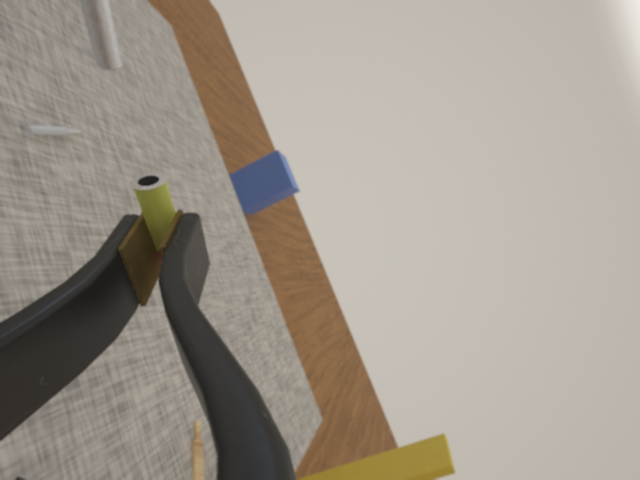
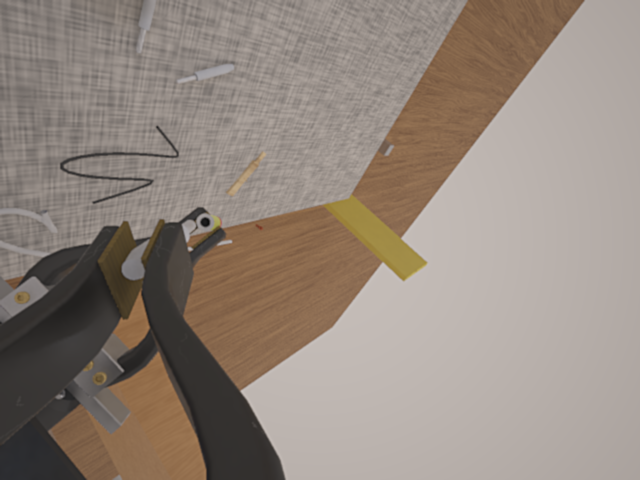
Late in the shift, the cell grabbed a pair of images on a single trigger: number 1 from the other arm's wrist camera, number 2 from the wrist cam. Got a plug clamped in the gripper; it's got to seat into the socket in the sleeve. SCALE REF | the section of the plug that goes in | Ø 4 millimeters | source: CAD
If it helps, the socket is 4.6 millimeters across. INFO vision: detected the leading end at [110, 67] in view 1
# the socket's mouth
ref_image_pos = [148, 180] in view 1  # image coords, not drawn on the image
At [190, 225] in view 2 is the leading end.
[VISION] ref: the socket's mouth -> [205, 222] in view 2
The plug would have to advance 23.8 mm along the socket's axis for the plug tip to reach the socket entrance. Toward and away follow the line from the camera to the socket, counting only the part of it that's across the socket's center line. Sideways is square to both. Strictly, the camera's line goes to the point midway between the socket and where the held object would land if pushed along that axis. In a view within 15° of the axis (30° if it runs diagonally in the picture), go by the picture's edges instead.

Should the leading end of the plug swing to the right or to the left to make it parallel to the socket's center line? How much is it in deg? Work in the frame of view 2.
1° right
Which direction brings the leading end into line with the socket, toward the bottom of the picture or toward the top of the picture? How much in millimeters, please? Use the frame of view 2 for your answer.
1.4 mm up
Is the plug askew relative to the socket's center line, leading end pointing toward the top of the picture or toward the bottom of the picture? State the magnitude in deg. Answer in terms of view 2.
11° up
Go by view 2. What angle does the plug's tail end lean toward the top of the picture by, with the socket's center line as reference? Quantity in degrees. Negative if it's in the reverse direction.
-11
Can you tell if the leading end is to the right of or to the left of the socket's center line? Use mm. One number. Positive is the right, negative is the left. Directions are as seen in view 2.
-0.6
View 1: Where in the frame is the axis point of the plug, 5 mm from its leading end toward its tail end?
[102, 36]
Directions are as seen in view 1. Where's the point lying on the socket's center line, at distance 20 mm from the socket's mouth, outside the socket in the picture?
[116, 87]
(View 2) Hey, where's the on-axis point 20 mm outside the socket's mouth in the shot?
[194, 221]
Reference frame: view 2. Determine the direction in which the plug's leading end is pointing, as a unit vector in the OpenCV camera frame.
[-0.13, -0.22, 0.97]
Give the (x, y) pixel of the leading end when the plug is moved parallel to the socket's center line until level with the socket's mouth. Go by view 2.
[204, 225]
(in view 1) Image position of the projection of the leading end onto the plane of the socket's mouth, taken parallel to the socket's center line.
[150, 184]
